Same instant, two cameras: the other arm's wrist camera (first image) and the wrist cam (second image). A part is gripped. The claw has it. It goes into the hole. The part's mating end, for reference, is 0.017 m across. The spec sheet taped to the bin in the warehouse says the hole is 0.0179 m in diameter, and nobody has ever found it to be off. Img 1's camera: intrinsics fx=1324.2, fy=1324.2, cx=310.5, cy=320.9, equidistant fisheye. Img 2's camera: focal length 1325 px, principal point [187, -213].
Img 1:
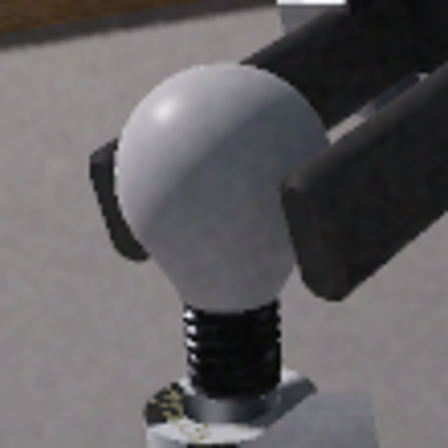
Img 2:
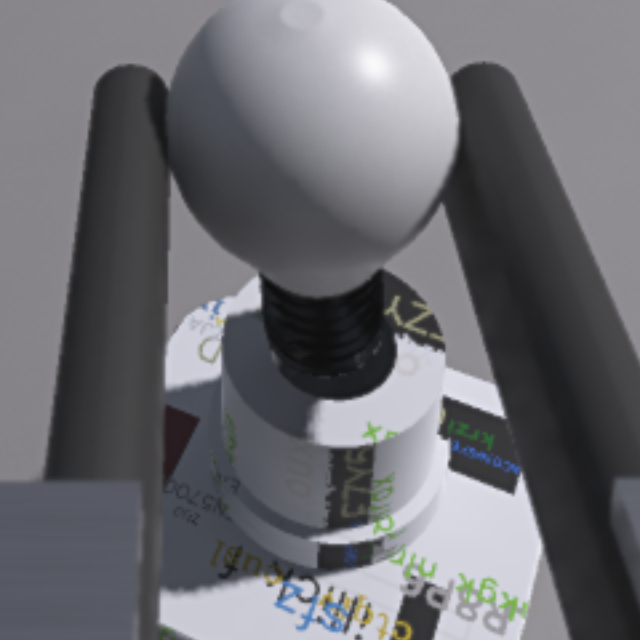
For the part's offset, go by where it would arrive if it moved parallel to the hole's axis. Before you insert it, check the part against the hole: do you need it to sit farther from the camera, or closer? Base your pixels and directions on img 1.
Farther
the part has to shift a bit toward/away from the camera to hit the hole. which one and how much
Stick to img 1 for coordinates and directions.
away, 1 mm
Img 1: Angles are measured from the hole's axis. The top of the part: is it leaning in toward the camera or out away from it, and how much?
In toward the camera, 3 degrees
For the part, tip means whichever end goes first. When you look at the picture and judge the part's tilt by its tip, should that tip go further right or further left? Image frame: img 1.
The tip should go further right.
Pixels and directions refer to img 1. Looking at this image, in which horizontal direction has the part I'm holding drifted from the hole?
To the right.
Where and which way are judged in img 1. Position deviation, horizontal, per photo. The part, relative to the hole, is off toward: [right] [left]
Right
